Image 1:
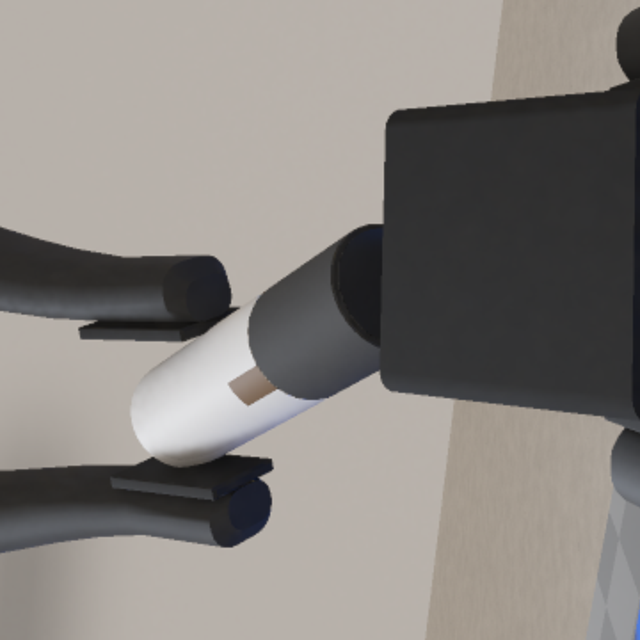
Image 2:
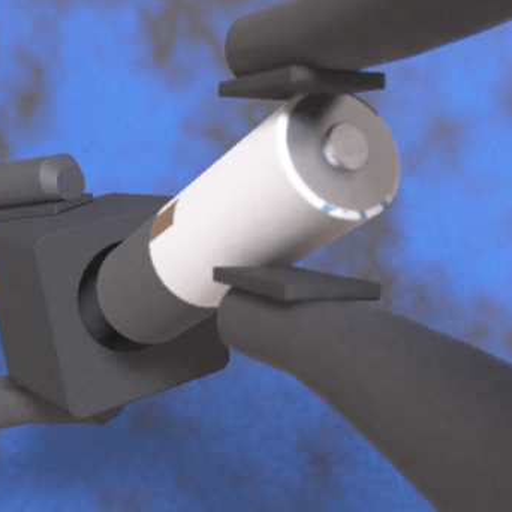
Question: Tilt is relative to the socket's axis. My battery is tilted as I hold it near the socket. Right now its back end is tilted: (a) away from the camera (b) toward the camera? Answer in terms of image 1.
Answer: a
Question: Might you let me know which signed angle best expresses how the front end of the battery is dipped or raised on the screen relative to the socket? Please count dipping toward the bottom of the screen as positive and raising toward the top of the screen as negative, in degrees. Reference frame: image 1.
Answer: -21°
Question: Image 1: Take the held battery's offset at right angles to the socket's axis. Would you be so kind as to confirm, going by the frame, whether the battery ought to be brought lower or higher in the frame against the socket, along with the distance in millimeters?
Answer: Higher, 2 mm
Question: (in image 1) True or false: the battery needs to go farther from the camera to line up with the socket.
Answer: True
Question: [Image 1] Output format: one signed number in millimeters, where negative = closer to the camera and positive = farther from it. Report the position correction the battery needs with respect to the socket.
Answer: 2
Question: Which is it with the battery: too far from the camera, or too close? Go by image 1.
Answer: Too close to the camera, 2 mm.
